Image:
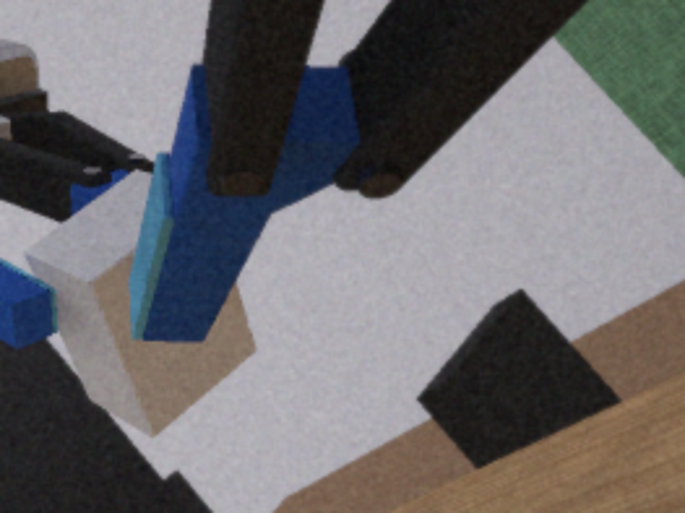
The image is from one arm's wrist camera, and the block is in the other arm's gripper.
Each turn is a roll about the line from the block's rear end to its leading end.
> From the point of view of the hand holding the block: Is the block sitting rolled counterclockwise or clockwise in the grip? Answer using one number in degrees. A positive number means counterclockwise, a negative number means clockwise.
-18

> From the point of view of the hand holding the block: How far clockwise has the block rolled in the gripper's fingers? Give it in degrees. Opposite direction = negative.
18

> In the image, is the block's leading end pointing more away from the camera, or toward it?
Toward
